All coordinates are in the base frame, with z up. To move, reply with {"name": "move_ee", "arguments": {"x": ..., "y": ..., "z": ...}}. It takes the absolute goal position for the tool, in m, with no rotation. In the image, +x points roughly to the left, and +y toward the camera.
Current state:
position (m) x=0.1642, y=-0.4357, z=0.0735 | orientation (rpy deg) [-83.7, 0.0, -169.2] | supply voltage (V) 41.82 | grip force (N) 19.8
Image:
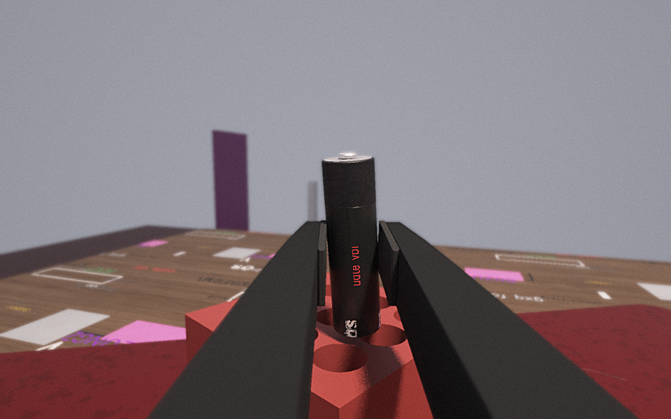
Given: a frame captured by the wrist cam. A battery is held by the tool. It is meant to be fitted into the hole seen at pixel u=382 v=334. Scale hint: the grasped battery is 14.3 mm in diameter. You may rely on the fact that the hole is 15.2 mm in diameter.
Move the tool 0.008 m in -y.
{"name": "move_ee", "arguments": {"x": 0.1642, "y": -0.4437, "z": 0.0735}}

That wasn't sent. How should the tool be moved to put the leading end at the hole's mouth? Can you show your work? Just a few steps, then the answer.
Now at x=0.1642, y=-0.4357, z=0.0735
Move by x=-0.0074, y=-0.0026, z=-0.0035
x: 0.1642 - 0.0074 = 0.1568
y: -0.4357 - 0.0026 = -0.4383
z: 0.0735 - 0.0035 = 0.0700
Answer: {"name": "move_ee", "arguments": {"x": 0.1568, "y": -0.4383, "z": 0.0700}}
